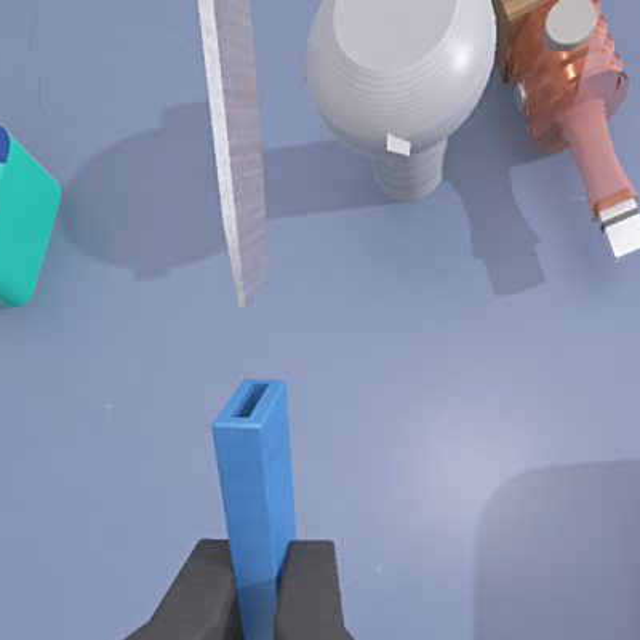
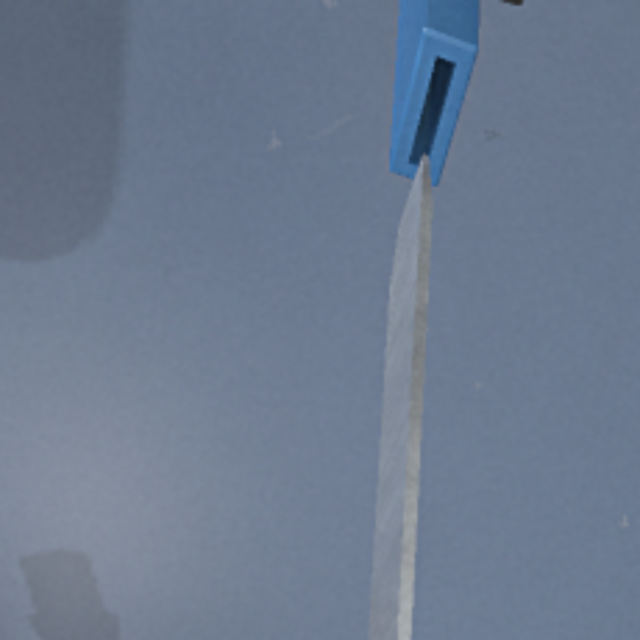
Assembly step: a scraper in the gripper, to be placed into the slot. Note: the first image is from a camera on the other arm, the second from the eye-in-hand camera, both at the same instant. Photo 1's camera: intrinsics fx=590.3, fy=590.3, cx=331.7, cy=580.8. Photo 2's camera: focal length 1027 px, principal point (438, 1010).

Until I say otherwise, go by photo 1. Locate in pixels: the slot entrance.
(251, 399)
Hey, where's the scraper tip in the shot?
(253, 299)
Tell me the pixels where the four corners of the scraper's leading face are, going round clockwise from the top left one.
(239, 308), (261, 291), (266, 291), (245, 308)
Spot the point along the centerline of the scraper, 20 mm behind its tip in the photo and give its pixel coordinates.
(232, 69)
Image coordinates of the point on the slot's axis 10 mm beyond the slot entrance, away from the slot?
(242, 316)
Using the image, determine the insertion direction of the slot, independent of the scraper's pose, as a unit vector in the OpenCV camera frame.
[0.02, 0.79, 0.62]
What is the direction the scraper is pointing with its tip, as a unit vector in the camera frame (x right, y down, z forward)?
[0.02, 0.79, 0.62]
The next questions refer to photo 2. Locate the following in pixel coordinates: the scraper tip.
(413, 191)
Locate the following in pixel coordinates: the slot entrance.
(431, 115)
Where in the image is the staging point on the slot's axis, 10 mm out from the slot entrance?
(427, 183)
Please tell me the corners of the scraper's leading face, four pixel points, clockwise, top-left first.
(423, 154), (428, 156), (404, 226), (399, 224)
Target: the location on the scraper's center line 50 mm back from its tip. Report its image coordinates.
(391, 585)
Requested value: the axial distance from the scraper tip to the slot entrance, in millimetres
11.8 mm
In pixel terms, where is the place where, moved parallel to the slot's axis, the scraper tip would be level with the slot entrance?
(418, 110)
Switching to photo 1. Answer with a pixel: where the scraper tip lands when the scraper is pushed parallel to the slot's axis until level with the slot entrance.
(263, 399)
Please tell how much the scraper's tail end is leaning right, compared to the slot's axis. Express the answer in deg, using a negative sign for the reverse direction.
0
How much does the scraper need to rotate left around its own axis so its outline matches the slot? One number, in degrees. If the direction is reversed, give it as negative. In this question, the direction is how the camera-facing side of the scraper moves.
-3
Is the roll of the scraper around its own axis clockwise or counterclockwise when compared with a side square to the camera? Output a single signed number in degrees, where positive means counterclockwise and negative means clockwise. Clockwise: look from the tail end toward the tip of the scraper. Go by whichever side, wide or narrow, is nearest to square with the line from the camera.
-18
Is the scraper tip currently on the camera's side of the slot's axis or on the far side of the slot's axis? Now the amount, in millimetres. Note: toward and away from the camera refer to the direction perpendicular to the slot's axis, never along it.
camera's side, 0.4 mm
